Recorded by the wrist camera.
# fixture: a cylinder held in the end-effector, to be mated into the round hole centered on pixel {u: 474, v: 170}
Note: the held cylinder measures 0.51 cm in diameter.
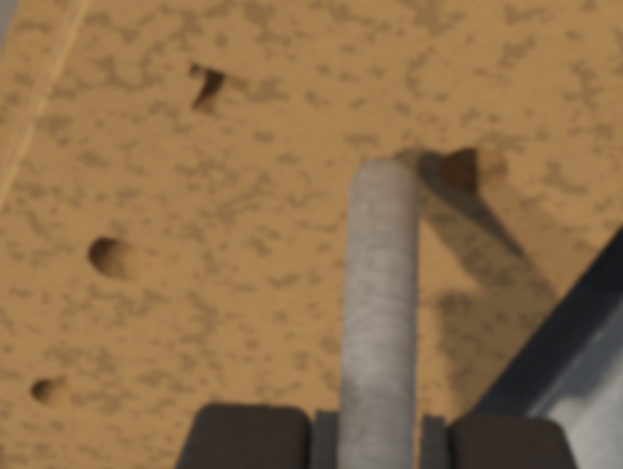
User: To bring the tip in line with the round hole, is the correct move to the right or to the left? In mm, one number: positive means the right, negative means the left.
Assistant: 6.5
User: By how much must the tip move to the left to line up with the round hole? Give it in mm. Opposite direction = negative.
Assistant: -6.5
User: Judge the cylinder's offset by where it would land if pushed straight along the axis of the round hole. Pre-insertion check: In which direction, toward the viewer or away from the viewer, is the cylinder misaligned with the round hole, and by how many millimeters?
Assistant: Toward the viewer, 4.8 mm
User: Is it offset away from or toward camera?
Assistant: Toward
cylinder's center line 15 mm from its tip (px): (379, 332)
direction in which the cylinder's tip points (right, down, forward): [0.07, -0.82, 0.57]
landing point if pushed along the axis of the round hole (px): (386, 126)
